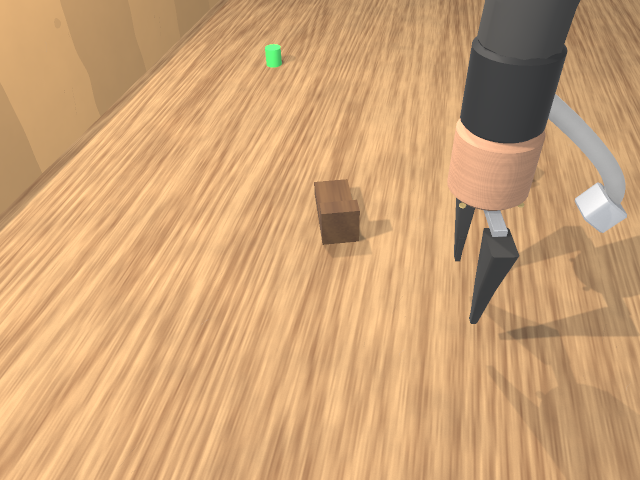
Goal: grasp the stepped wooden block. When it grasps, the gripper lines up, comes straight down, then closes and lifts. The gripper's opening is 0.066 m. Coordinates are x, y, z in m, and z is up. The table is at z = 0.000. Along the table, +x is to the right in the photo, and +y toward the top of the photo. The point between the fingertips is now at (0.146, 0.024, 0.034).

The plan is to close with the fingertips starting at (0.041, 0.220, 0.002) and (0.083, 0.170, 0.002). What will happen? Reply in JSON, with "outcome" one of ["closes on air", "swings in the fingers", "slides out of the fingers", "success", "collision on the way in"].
{"outcome": "slides out of the fingers"}
